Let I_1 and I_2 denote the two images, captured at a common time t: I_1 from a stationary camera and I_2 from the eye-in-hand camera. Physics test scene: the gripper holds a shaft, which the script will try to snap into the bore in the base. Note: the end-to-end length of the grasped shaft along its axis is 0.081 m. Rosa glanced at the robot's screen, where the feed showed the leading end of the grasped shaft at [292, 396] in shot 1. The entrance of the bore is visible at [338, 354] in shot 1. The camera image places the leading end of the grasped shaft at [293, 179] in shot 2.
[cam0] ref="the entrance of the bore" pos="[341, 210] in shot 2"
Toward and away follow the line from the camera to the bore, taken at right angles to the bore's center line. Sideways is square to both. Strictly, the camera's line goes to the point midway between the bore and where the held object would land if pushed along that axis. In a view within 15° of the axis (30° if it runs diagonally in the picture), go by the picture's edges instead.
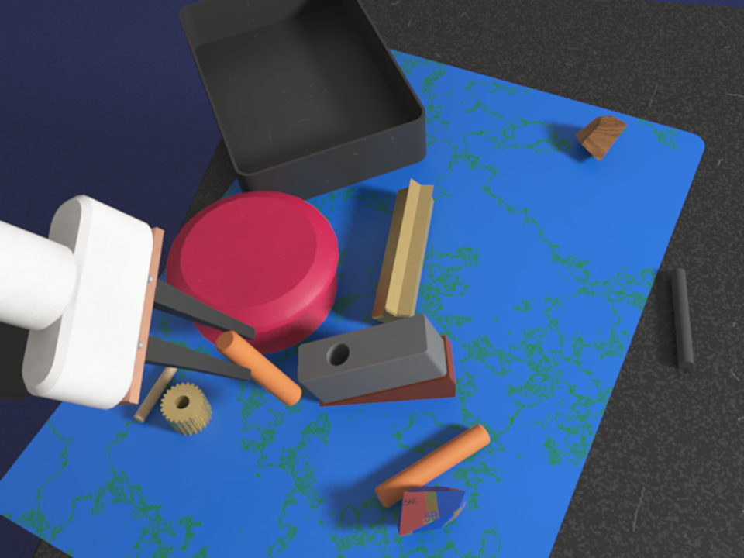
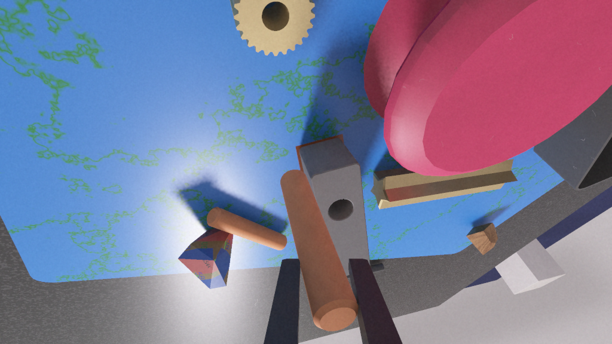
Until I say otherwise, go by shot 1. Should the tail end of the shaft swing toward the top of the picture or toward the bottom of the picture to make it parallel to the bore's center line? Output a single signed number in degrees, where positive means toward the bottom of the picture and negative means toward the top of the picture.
0
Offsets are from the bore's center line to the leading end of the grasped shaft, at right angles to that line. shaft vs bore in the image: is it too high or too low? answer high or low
low
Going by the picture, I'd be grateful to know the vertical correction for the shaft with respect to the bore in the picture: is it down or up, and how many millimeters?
Up, 39.7 mm
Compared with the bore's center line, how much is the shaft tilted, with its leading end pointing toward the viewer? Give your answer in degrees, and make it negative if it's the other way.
0
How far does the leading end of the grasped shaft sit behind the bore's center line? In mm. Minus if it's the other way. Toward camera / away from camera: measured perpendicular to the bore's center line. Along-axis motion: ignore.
3.1
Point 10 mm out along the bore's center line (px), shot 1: [331, 347]
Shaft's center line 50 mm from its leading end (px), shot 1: [252, 363]
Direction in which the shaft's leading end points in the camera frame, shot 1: [0.39, 0.51, 0.77]
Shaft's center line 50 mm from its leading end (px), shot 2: [314, 246]
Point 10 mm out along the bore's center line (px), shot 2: [346, 220]
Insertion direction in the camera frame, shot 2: [-0.20, -0.50, 0.84]
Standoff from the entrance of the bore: 2.4 mm
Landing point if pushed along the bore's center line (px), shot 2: [292, 177]
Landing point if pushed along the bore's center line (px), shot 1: [294, 397]
